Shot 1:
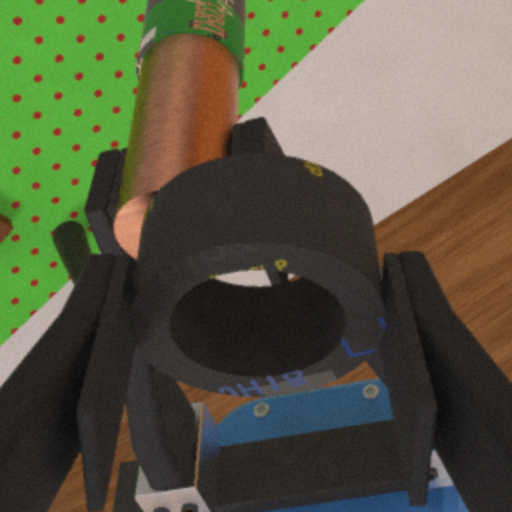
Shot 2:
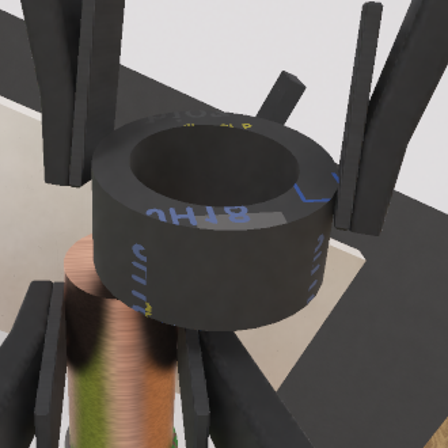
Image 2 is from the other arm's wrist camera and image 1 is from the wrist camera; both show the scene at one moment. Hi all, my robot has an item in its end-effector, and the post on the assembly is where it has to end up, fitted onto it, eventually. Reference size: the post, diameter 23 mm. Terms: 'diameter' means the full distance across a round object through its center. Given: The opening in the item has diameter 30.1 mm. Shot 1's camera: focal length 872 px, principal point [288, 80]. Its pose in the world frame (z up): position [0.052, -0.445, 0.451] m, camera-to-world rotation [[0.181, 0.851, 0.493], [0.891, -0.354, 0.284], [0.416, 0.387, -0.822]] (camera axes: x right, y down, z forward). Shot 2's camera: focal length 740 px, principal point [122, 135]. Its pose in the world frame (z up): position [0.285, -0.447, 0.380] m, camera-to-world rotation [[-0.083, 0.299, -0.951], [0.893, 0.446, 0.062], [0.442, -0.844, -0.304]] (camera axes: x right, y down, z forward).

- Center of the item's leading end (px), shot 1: [258, 235]
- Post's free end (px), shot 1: [174, 231]
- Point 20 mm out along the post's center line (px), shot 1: [166, 319]
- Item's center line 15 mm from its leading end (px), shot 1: [258, 301]
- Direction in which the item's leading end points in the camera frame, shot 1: [-0.03, -0.63, 0.78]
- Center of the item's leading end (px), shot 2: [206, 254]
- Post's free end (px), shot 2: [122, 261]
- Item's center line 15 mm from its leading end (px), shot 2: [211, 186]
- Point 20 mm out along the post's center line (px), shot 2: [123, 172]
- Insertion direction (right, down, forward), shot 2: [-0.01, 0.89, 0.45]
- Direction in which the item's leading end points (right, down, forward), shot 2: [-0.01, 0.89, 0.45]
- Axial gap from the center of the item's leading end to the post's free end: 3.4 mm
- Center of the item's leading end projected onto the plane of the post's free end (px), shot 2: [205, 269]
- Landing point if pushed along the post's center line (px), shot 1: [258, 222]
